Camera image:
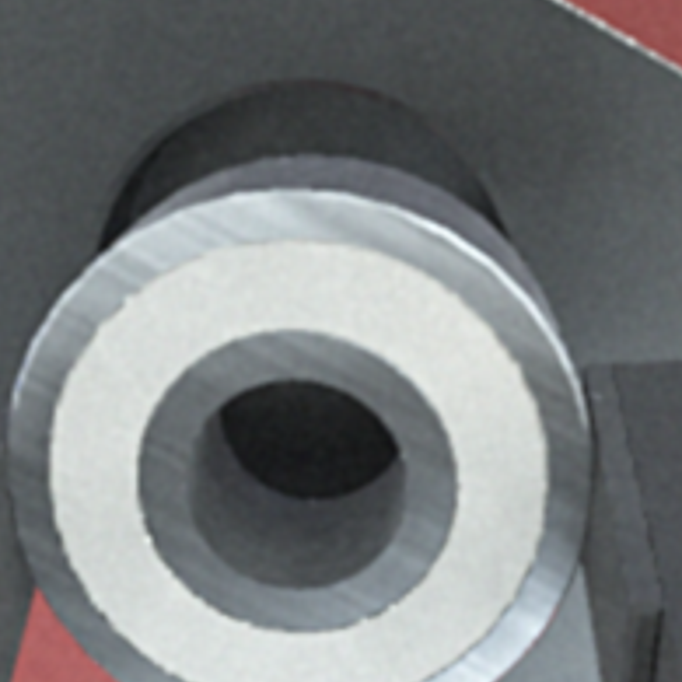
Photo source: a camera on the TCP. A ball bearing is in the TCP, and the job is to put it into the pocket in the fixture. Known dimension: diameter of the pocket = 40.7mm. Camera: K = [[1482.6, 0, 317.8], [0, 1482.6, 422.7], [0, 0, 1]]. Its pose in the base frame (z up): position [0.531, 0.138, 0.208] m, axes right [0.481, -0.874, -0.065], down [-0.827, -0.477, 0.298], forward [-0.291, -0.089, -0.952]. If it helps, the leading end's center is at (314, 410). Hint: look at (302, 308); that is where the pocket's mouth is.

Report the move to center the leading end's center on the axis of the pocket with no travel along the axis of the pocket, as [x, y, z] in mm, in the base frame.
[1.0, 3.7, 0.0]
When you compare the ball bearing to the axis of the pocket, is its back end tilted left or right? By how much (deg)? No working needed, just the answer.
0°
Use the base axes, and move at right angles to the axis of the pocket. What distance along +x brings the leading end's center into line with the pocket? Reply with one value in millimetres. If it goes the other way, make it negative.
1.0
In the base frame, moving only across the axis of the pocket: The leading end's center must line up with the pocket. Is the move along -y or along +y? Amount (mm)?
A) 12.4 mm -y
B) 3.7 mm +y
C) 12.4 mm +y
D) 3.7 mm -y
B
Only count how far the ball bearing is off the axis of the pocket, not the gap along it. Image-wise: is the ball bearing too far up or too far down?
Too far down
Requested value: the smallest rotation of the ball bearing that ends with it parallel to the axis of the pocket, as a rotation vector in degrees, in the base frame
[0, 0, 0]
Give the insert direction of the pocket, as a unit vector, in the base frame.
[0.00, 0.00, -1.00]
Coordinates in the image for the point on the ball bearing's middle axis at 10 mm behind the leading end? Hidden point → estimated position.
(304, 450)
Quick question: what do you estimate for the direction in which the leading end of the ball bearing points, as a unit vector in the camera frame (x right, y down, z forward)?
[0.07, -0.30, 0.95]
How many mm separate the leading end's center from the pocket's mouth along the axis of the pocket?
Hard to tell when looking along the axis: probably 13 to 28 mm. A look from the side would settle it.
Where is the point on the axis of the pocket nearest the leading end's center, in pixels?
(279, 378)
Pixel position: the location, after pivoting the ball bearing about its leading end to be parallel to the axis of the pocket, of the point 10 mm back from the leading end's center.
(304, 450)
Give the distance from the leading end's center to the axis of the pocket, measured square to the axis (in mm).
3.8
